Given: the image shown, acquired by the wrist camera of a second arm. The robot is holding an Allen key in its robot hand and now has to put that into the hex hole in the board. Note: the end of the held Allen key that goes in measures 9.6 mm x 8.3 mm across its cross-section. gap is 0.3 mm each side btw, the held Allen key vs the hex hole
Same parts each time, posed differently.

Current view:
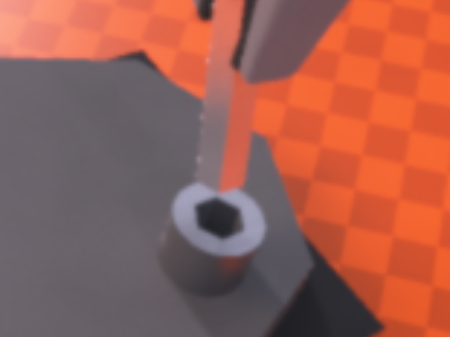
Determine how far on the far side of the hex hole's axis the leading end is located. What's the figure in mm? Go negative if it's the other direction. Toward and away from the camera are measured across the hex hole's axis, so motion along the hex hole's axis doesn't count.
0.7
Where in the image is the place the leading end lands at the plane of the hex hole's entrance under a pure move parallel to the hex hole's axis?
x=206, y=209
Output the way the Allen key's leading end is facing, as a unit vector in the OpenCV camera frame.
[-0.06, 0.72, 0.70]

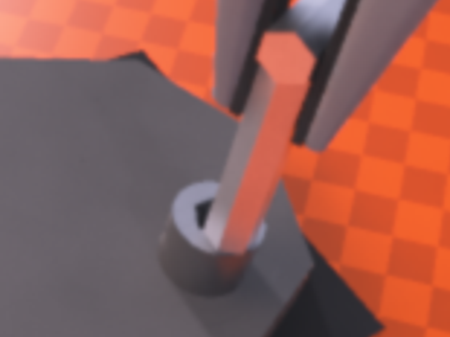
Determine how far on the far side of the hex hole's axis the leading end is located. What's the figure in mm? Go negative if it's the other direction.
-3.6
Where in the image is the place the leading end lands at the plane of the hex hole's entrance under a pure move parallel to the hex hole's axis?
x=228, y=237
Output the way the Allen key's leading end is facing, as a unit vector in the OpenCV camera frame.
[-0.20, 0.70, 0.69]

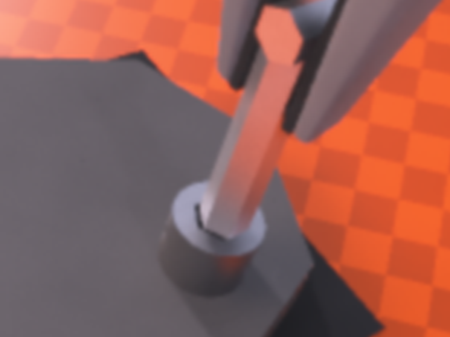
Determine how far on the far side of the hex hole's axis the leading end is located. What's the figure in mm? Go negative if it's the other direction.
-1.8
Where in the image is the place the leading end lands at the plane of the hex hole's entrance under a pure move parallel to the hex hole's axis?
x=220, y=226
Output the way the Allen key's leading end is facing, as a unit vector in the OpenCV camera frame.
[-0.23, 0.69, 0.69]
